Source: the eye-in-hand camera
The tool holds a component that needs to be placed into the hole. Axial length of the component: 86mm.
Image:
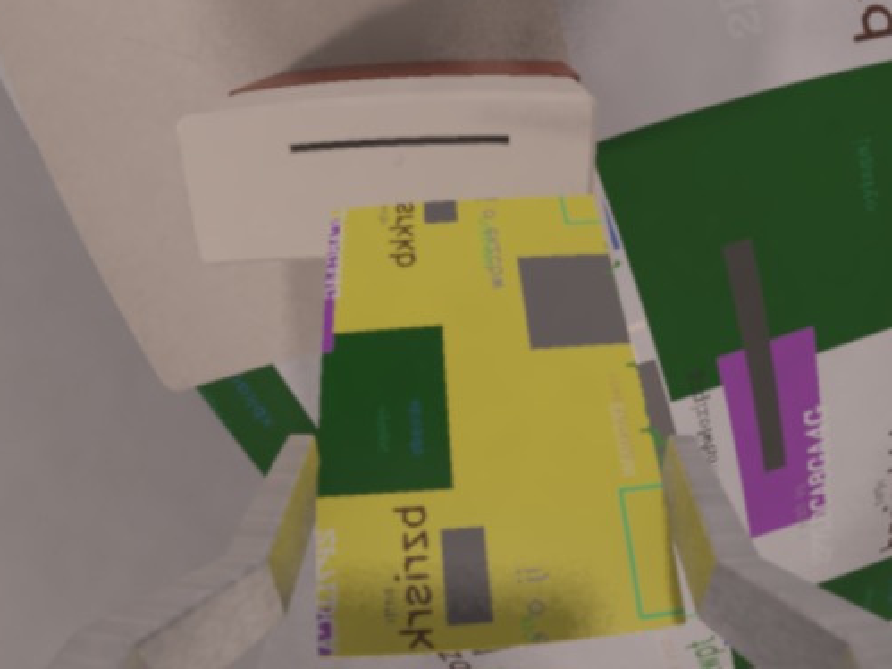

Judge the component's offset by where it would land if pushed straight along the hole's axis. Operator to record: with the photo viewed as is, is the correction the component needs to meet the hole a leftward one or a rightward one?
Leftward
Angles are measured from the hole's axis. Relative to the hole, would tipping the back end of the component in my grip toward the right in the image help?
No
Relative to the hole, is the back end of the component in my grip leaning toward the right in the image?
Yes
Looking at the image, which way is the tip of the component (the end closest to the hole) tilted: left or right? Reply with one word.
left
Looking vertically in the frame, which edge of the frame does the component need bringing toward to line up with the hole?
The top edge
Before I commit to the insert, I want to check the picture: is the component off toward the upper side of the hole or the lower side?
It's off toward the lower side in the picture.
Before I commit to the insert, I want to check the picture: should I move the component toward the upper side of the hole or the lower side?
Move it toward the upper side in the picture.
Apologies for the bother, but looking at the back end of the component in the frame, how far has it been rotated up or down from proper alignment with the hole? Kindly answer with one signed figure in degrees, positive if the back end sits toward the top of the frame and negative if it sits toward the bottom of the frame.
-27°
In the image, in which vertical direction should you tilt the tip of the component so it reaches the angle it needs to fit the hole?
Down
